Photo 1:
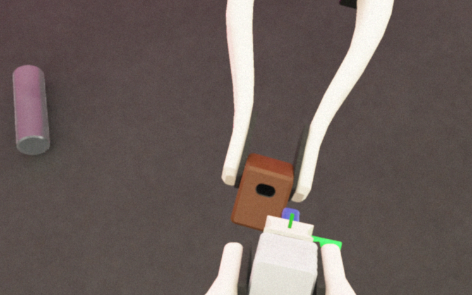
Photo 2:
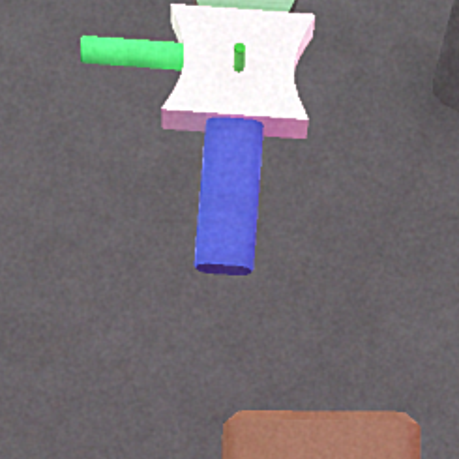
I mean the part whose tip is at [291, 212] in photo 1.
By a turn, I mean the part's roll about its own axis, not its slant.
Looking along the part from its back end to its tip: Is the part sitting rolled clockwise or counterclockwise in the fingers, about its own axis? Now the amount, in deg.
clockwise, 11°
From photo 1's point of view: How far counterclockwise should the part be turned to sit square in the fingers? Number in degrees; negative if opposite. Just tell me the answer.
+11
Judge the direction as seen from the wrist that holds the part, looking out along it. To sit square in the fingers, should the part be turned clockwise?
no
